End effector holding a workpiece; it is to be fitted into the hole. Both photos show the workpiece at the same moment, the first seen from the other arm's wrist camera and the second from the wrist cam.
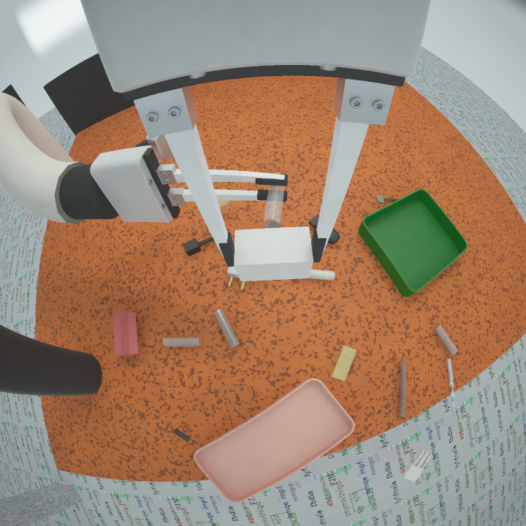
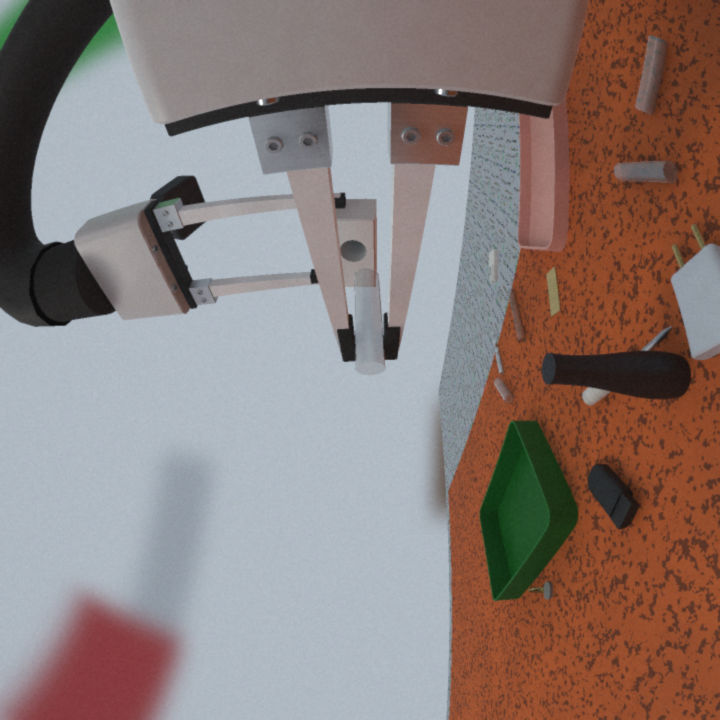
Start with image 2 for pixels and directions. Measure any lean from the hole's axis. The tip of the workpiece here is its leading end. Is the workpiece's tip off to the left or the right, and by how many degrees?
The left, 6°
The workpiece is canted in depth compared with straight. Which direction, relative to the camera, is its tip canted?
Toward the camera
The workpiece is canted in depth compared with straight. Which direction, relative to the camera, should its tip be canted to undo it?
Away from the camera
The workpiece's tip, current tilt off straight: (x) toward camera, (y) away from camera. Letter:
x
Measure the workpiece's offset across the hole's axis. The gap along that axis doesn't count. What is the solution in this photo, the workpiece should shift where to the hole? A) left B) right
A
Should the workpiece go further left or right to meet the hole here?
left
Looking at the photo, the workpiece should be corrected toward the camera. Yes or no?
Yes
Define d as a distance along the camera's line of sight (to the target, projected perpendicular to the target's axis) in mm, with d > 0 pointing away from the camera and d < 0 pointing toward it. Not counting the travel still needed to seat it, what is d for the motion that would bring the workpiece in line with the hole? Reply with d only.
-1.8
